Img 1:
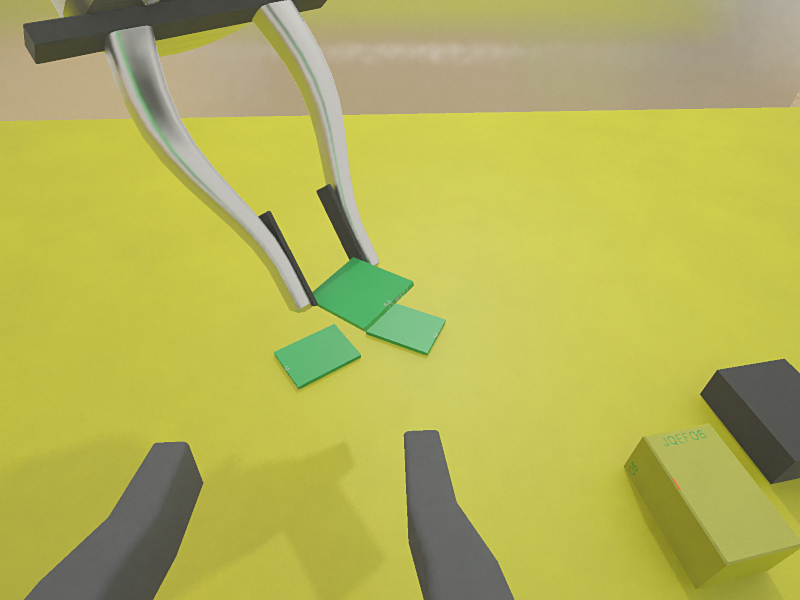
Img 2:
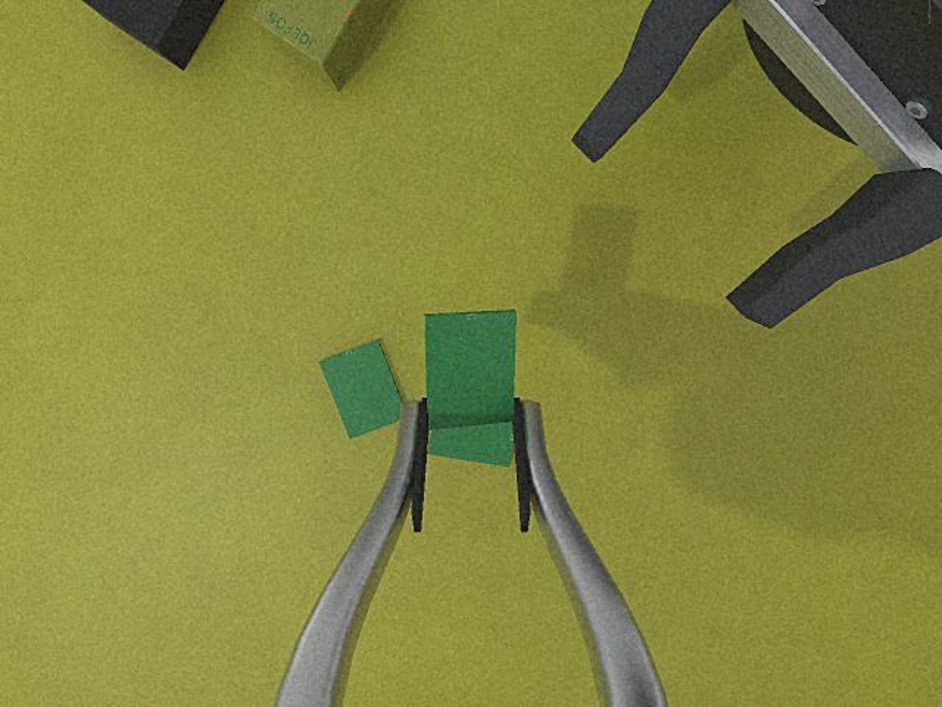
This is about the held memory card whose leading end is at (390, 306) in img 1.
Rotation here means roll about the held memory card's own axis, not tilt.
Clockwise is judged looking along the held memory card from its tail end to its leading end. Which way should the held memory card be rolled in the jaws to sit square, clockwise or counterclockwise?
Counterclockwise
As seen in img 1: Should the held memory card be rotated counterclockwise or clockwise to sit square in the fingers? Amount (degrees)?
Clockwise, 12 deg
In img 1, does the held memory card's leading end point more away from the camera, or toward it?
Toward
